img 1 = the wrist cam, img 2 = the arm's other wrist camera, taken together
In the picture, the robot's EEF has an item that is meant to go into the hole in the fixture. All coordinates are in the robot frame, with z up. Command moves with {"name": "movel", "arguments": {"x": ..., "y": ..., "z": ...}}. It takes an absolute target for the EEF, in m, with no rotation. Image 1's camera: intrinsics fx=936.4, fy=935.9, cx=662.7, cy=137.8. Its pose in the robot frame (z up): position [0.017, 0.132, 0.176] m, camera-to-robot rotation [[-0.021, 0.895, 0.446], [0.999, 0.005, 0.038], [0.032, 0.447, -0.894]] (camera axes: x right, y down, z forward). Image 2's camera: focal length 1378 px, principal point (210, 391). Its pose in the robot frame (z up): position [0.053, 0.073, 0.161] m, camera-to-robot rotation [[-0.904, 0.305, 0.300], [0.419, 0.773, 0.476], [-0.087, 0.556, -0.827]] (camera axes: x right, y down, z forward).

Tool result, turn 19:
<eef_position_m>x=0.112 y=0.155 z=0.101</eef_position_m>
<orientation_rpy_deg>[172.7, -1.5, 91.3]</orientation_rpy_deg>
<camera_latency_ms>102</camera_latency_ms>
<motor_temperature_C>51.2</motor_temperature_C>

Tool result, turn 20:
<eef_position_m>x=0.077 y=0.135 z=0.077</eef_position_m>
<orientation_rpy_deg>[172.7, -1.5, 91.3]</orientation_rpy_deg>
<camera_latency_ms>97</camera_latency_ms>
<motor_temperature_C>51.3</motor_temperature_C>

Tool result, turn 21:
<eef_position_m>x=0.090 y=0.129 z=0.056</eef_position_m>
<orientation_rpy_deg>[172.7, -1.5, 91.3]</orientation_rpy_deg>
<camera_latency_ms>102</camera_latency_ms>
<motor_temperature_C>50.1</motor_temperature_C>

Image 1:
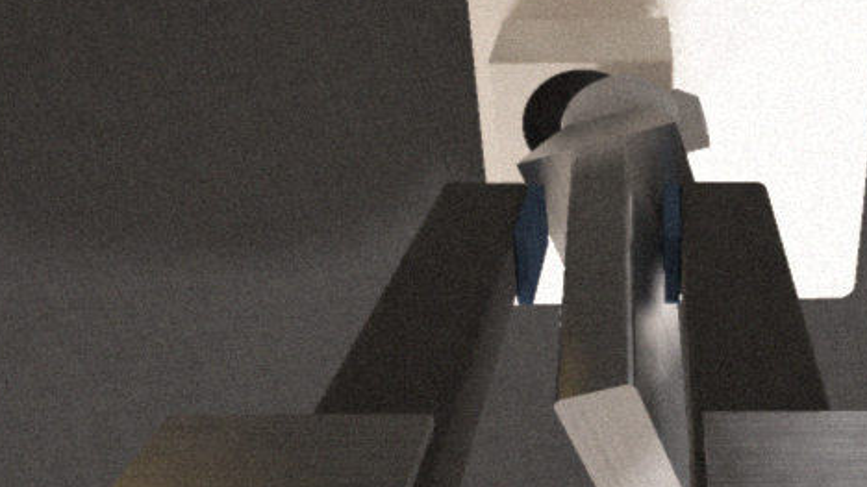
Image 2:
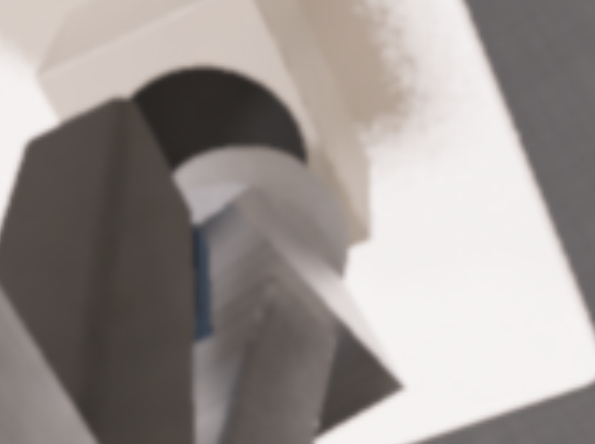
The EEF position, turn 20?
x=0.077 y=0.135 z=0.077
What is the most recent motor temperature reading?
50.1 C
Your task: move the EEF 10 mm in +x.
{"name": "movel", "arguments": {"x": 0.100, "y": 0.129, "z": 0.056}}
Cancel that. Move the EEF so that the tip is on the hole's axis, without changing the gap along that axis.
{"name": "movel", "arguments": {"x": 0.093, "y": 0.122, "z": 0.056}}
